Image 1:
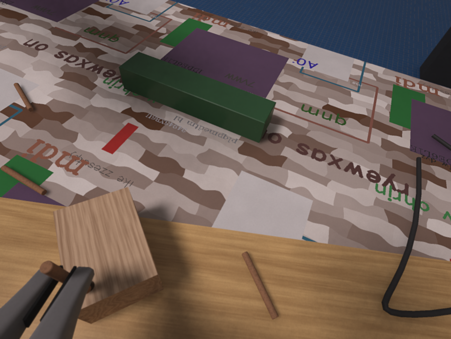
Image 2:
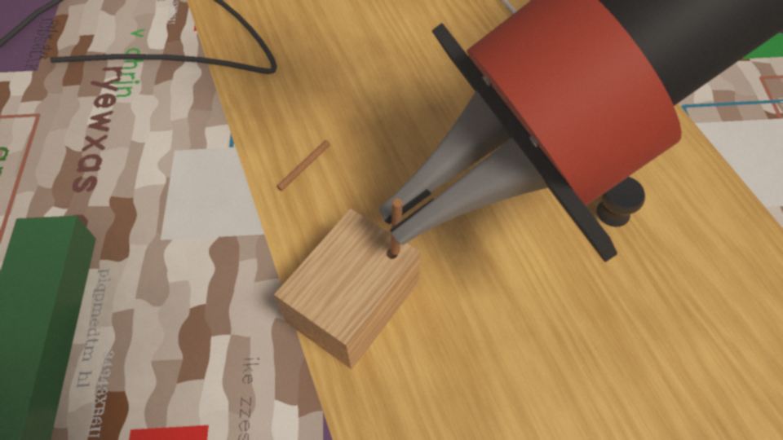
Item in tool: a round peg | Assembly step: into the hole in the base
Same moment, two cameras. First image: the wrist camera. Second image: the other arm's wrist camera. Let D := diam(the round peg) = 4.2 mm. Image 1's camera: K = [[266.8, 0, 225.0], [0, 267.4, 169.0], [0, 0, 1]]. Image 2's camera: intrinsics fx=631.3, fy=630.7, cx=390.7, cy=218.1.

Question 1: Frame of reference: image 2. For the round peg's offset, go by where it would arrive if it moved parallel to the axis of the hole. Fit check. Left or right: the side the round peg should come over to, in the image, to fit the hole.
Left
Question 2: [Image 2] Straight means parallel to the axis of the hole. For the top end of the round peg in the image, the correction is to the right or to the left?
left
